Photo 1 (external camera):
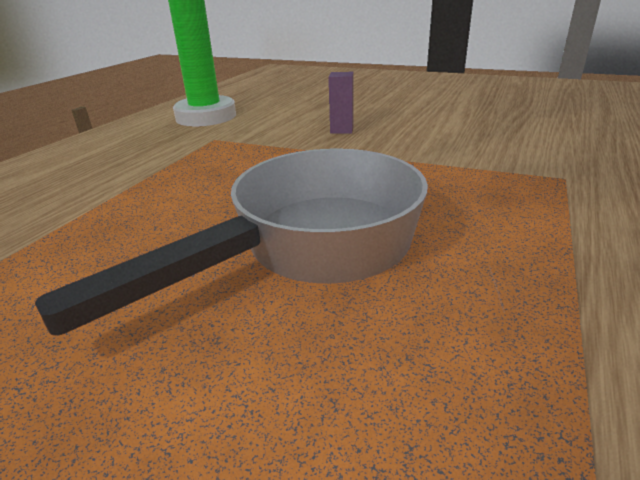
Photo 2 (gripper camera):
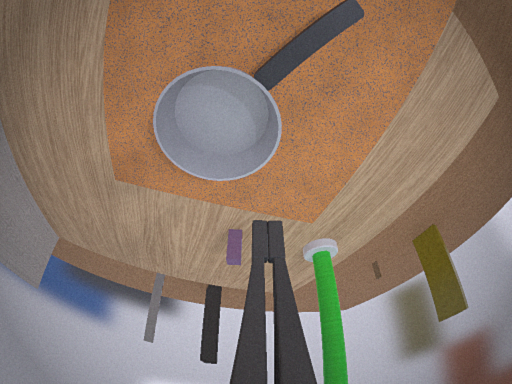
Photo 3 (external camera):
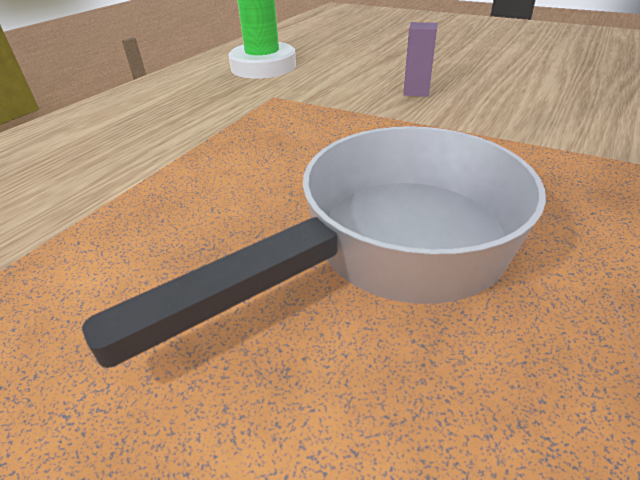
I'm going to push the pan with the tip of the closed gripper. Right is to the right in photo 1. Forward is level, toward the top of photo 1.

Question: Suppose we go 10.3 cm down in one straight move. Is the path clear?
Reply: Yes
